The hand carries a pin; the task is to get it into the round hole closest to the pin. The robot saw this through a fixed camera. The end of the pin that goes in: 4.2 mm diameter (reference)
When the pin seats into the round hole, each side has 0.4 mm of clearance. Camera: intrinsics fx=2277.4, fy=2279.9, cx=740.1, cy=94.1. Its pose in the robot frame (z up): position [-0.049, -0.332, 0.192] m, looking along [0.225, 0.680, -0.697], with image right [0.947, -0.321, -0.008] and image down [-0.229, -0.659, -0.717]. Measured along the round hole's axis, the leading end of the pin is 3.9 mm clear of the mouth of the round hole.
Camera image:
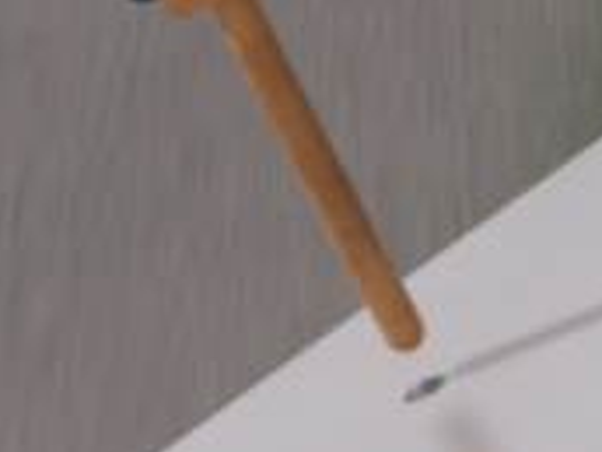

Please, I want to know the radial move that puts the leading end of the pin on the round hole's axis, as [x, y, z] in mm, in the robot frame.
[-0.8, -0.9, 0.3]
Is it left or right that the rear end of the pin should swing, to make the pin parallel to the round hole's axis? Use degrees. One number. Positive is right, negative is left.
-2
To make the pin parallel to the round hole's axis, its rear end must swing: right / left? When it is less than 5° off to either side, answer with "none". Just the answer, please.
none
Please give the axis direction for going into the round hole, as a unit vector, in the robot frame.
[0.27, -0.51, -0.82]
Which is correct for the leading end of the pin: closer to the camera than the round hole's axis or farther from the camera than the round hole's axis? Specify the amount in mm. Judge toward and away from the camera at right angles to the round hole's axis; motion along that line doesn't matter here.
farther, 0.9 mm
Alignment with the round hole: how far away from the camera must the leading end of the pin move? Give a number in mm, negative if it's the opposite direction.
-0.9
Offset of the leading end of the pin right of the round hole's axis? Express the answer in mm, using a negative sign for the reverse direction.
0.8
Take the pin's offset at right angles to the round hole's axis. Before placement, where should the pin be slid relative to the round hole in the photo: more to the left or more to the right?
It should be slid more to the left.
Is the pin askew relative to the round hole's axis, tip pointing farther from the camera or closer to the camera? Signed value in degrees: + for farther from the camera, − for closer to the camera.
1
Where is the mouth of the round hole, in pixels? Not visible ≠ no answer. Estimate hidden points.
x=425, y=388
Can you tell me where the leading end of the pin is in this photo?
x=413, y=349
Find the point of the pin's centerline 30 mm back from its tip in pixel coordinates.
x=277, y=86
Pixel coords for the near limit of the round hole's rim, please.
x=429, y=395
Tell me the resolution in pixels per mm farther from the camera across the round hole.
3.3
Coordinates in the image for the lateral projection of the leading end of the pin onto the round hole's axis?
x=407, y=355
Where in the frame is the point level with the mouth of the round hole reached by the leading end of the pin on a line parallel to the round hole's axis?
x=431, y=381
